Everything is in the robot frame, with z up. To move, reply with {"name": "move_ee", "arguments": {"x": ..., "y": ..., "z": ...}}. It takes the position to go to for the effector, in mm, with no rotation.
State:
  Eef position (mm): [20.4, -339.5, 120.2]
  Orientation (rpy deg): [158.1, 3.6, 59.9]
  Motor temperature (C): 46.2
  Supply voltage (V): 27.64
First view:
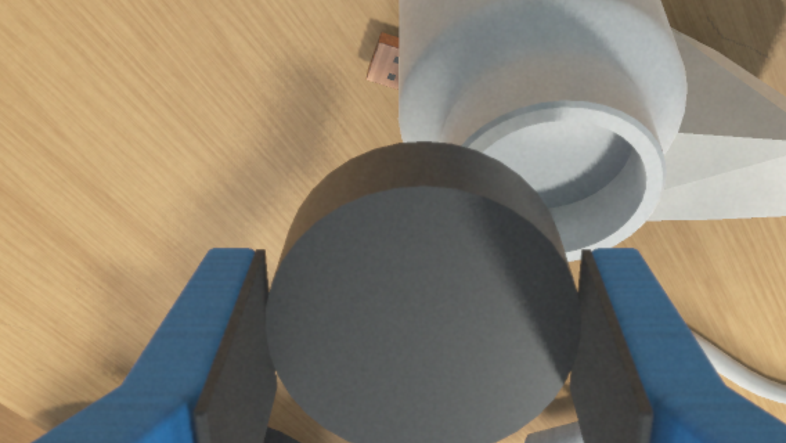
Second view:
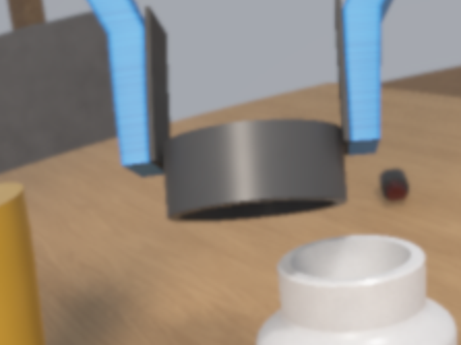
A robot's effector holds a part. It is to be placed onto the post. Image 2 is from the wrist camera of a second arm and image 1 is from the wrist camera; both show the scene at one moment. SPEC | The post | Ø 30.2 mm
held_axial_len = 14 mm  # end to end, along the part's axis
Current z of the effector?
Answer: 120.2 mm
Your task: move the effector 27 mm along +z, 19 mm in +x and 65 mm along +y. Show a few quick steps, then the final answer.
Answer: Now at [20.4, -339.5, 120.2]
Move by [19.0, 65.0, 27.0]
x: 20.4 + 19.0 = 39.4
y: -339.5 + 65.0 = -274.5
z: 120.2 + 27.0 = 147.2
Answer: {"name": "move_ee", "arguments": {"x": 39.4, "y": -274.5, "z": 147.2}}
